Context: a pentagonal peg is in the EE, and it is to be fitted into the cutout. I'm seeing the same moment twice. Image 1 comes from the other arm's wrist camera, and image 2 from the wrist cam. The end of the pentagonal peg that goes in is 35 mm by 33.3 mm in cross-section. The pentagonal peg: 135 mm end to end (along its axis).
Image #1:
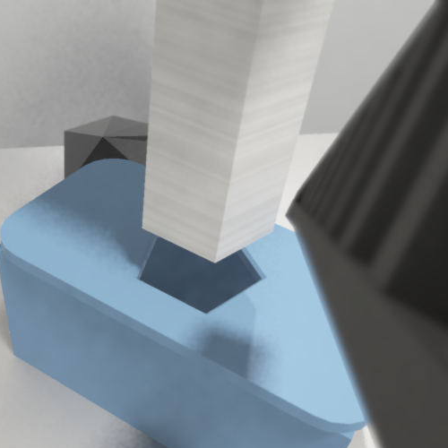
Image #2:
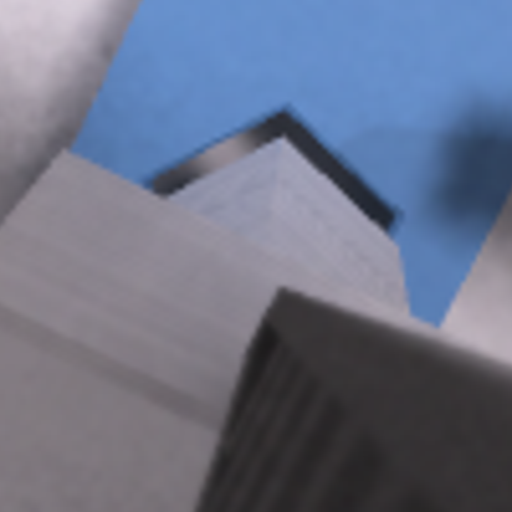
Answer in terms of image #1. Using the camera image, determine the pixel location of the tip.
(206, 216)

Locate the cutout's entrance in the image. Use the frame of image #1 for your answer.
(199, 262)

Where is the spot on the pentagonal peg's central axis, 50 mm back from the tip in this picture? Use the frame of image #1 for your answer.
(235, 32)

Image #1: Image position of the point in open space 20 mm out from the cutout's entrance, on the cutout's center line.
(207, 208)

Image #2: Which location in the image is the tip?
(264, 268)

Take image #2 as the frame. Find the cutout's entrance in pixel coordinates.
(267, 238)

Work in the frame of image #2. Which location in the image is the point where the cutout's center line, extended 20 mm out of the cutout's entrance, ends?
(262, 274)

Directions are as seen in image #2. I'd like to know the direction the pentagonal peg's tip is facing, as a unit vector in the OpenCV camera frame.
[0.05, -0.13, 0.99]

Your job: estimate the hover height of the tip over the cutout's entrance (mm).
17.3 mm

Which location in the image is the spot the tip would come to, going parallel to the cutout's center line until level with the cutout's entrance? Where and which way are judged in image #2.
(268, 238)

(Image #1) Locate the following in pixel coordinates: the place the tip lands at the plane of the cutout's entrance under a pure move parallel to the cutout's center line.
(199, 262)

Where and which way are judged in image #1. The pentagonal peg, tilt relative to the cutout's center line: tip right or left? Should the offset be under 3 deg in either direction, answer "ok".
ok

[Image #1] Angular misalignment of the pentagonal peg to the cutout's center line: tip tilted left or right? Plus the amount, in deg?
0 deg
